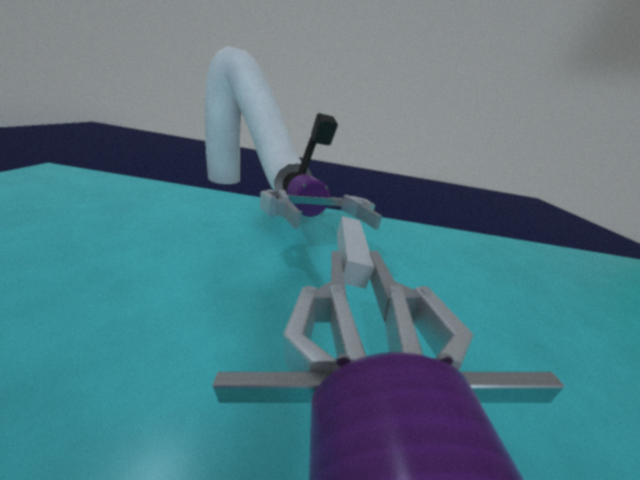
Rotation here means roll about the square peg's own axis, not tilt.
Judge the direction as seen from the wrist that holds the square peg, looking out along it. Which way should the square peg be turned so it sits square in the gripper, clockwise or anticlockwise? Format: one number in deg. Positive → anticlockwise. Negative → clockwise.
13
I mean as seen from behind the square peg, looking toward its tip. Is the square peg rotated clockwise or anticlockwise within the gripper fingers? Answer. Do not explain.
clockwise
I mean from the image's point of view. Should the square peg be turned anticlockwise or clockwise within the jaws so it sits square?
anticlockwise
